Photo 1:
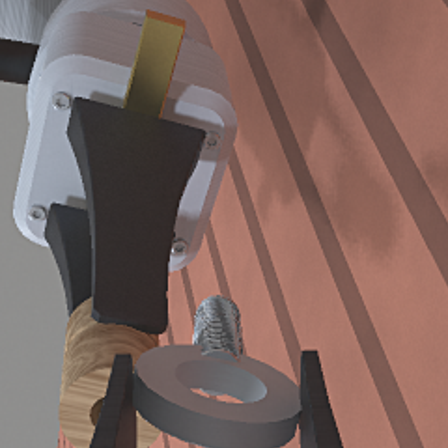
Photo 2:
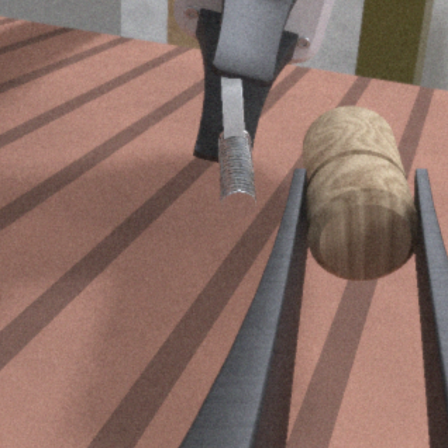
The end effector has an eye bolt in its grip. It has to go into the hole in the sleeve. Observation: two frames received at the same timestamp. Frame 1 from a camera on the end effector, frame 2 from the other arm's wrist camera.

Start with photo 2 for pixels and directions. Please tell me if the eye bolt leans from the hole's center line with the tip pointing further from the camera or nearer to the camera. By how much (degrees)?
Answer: 7° further
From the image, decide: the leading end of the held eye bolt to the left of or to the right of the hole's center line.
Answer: Left
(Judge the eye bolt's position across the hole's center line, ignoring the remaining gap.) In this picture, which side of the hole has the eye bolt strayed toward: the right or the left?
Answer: It has strayed toward the left.
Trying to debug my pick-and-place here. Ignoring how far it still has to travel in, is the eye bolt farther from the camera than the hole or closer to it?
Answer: Farther
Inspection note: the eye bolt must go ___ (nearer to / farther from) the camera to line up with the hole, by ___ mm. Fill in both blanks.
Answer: Nearer to, 14 mm
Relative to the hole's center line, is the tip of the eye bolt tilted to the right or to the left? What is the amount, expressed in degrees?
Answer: 4° right
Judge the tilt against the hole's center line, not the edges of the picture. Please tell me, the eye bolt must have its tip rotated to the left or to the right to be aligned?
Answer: To the left.
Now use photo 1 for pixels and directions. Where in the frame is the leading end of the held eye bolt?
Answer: (218, 315)
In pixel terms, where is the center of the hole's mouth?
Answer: (112, 414)
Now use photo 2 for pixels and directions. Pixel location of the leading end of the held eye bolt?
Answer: (238, 205)
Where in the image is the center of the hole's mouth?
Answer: (348, 148)
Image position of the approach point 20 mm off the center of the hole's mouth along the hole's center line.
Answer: (341, 107)
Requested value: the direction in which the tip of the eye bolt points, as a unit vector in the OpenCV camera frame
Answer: [0.17, 0.61, -0.77]
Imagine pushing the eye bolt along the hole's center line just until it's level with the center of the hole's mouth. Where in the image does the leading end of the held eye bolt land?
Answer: (238, 207)
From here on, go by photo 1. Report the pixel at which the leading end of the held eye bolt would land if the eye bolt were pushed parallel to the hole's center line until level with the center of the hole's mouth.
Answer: (217, 314)
